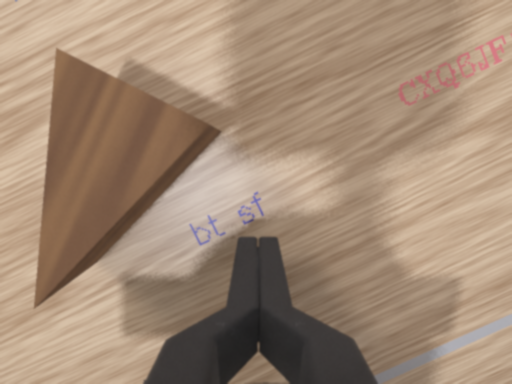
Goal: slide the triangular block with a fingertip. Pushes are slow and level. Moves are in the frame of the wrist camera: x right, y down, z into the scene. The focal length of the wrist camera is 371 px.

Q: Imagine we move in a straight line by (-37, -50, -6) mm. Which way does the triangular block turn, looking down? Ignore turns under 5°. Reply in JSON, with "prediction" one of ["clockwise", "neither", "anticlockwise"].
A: {"prediction": "anticlockwise"}
